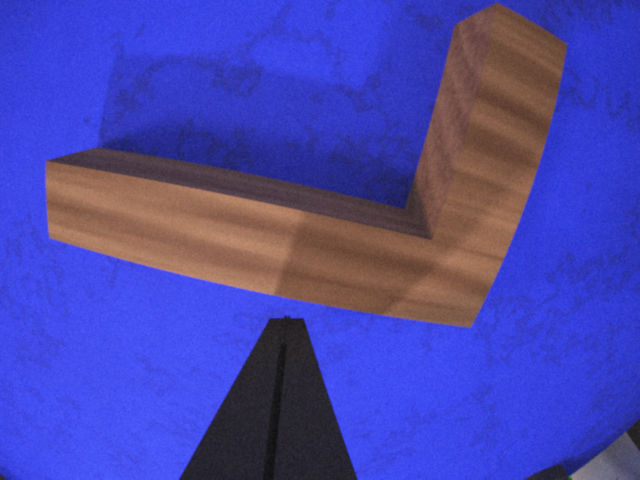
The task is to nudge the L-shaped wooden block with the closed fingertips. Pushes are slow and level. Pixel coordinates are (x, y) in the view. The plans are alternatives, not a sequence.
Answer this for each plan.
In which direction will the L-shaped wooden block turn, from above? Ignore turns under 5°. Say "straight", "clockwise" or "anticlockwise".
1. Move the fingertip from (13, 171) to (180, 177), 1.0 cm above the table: straight
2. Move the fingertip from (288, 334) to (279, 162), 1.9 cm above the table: clockwise
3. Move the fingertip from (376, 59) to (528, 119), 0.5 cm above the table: clockwise
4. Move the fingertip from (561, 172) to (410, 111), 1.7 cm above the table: anticlockwise
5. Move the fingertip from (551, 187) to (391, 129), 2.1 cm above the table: anticlockwise
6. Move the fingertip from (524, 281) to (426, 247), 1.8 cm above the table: straight
